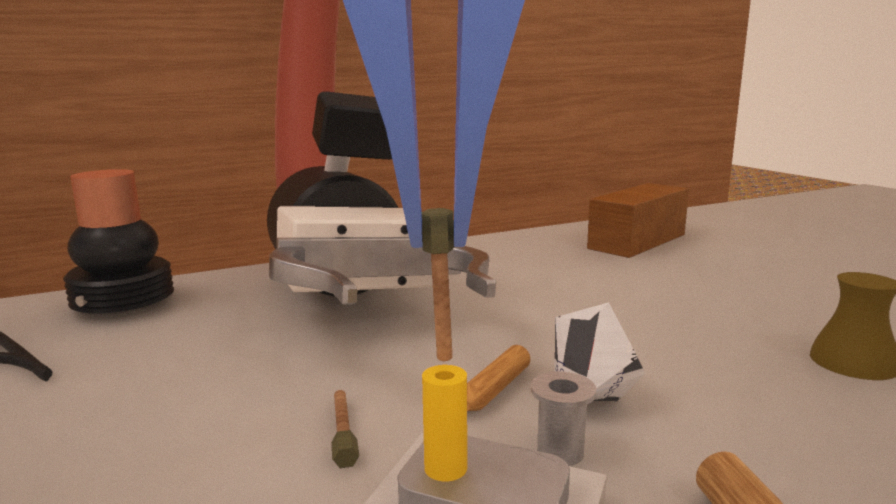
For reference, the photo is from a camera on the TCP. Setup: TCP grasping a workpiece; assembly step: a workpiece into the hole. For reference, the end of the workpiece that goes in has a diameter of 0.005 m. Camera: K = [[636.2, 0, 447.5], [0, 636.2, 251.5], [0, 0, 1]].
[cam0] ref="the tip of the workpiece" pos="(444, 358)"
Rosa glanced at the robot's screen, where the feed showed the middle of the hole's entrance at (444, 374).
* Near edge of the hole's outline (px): (444, 379)
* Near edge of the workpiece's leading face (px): (444, 361)
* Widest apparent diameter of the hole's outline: 19 px
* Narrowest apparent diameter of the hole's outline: 9 px
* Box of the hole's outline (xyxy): [434, 370, 454, 379]
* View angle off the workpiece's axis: 64°
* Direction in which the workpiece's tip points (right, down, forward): [0.05, 0.96, 0.28]
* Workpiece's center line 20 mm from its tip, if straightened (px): (443, 298)
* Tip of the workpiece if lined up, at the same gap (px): (444, 373)
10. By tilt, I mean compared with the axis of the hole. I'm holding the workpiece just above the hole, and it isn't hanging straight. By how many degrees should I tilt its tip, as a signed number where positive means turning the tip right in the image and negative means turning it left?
-2°
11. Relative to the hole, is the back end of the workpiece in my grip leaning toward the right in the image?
No
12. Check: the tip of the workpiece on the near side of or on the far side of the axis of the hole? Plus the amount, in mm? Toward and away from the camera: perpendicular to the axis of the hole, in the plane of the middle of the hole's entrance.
10 mm to the far side
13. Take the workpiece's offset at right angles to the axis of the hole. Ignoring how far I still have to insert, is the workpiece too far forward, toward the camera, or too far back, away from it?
It's too far back.
